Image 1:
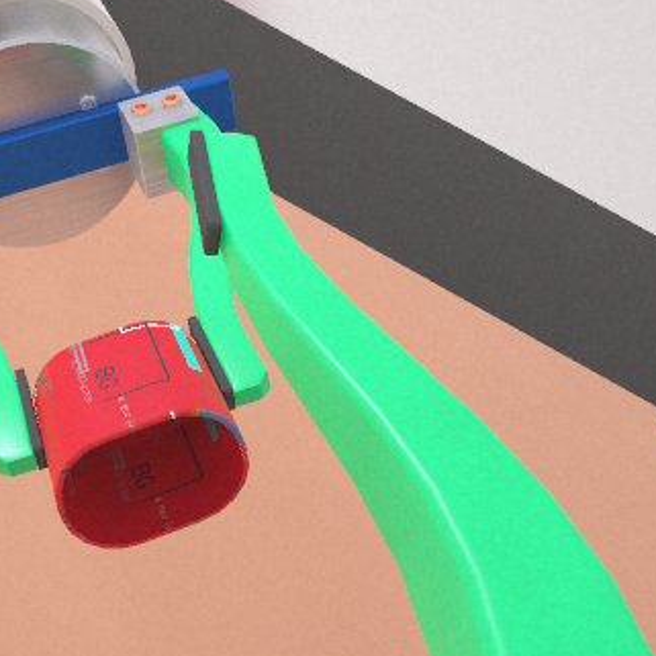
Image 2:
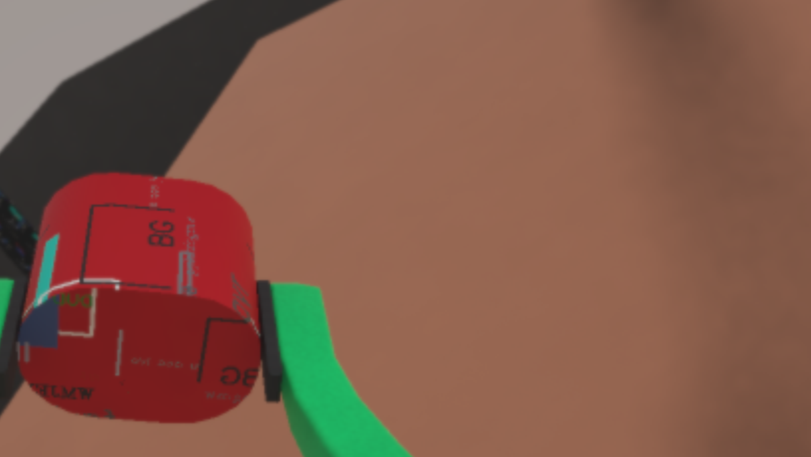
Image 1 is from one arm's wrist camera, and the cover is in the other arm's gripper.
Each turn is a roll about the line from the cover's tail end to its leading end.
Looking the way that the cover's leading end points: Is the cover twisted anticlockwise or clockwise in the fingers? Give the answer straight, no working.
clockwise
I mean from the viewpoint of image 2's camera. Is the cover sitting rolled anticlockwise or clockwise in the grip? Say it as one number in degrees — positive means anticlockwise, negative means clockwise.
-5
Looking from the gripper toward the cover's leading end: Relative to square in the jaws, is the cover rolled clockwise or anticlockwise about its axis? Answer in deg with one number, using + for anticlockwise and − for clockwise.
-5
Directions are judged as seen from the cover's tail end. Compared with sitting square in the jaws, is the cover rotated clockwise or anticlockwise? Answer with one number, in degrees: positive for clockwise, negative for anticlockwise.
5
